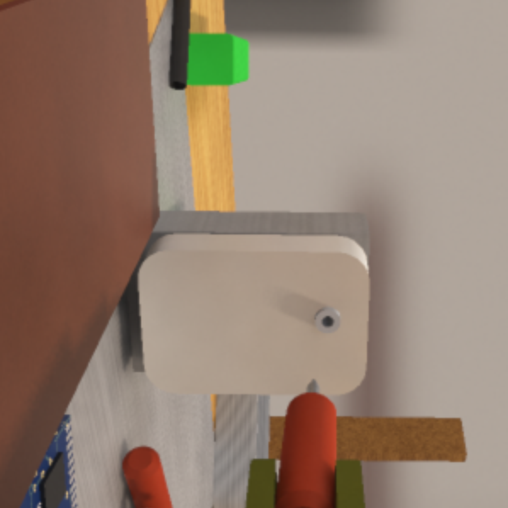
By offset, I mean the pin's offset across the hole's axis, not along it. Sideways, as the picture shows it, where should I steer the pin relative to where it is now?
Further right
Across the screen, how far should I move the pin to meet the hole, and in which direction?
3.8 mm to the right
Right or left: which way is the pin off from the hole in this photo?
It's off to the left.
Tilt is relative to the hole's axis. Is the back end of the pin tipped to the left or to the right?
left
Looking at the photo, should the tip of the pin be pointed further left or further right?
It should be pointed further left.
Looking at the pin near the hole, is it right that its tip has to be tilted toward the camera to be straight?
Yes
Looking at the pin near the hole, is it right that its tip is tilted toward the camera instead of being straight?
No
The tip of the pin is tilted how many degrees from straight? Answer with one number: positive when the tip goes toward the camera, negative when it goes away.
-2°
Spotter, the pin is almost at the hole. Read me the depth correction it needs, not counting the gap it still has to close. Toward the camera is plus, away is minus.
-3.8 mm
